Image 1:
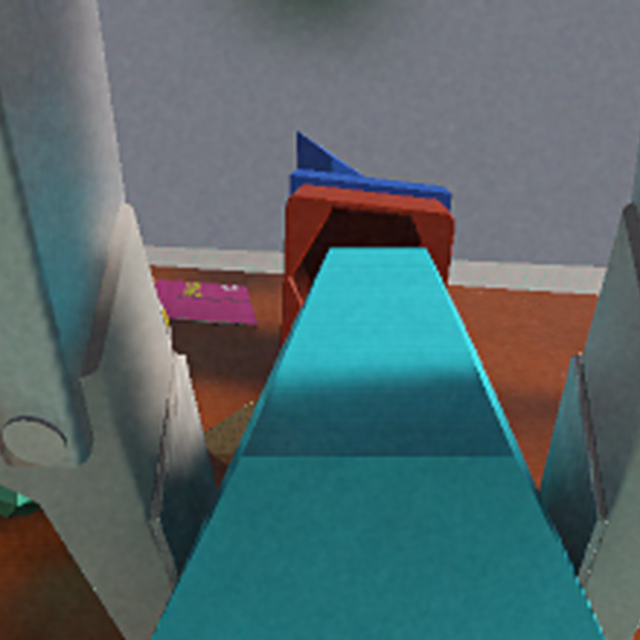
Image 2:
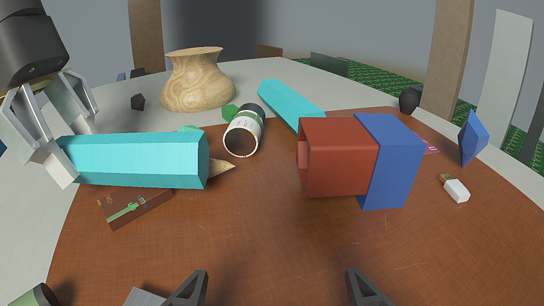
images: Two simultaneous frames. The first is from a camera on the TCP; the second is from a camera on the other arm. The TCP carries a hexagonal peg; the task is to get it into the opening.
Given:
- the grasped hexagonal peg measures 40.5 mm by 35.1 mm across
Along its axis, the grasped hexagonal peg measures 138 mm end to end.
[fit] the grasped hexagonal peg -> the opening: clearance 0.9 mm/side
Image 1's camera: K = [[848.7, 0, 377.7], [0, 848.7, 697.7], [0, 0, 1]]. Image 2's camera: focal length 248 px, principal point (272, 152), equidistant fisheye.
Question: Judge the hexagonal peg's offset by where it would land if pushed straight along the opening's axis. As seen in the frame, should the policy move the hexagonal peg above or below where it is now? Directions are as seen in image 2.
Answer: Above

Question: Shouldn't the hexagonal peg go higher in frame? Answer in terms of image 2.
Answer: Yes

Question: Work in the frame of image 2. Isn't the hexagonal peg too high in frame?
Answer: No

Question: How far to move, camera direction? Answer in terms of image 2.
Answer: 2.3 mm away from the camera.
